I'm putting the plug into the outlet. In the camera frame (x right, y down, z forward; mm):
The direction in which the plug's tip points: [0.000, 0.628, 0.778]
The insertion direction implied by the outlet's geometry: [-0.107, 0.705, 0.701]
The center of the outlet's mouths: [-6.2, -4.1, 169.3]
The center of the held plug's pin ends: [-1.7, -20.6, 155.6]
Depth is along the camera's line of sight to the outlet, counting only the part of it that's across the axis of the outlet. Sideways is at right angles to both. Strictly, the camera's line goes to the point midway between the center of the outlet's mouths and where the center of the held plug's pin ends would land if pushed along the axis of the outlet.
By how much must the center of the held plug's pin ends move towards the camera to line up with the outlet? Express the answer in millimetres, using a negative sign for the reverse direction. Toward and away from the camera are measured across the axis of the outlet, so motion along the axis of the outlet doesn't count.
2.1
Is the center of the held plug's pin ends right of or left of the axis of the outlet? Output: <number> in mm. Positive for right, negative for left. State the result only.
2.1
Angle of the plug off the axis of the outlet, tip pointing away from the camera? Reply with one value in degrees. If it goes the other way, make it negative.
7
